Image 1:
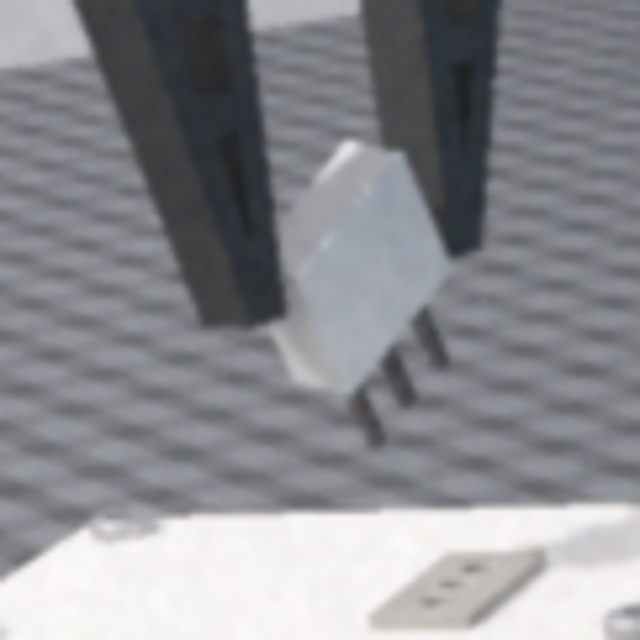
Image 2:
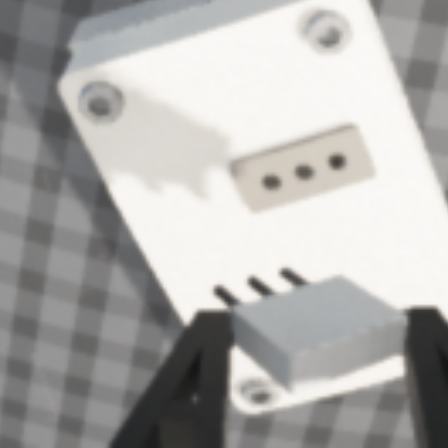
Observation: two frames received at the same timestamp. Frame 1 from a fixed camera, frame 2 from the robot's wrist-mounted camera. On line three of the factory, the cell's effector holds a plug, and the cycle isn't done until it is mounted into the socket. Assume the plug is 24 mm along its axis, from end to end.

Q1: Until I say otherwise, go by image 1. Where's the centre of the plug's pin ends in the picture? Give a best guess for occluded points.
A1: (408, 401)
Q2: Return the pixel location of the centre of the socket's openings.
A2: (457, 582)
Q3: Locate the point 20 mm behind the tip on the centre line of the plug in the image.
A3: (337, 244)
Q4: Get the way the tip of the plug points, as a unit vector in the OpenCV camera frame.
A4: [0.40, 0.67, 0.62]
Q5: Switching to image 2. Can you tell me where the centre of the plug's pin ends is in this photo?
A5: (251, 281)
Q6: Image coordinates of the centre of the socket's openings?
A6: (303, 172)
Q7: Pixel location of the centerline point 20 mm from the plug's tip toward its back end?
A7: (331, 340)
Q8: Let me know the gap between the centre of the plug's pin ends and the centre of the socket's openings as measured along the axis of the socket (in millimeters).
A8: 14.0 mm
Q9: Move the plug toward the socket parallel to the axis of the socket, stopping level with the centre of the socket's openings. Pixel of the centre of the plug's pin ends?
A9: (254, 224)
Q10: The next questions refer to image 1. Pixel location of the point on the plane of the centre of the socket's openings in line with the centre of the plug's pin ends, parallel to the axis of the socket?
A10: (429, 551)
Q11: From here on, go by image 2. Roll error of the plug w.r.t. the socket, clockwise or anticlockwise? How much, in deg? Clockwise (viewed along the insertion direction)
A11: clockwise, 21°
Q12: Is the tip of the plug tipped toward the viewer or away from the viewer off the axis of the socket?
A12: away
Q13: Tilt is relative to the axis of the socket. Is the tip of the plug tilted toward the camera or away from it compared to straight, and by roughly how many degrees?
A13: Away from the camera, 12°
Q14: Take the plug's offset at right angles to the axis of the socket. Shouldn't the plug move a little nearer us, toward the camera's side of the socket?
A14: Yes
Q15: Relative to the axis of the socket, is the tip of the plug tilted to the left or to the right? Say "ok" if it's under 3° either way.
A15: left
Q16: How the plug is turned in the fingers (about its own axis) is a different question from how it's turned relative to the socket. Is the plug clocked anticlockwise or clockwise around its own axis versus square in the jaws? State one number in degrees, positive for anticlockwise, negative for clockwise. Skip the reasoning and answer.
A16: 3
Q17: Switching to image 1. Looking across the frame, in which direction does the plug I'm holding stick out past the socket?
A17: To the left.
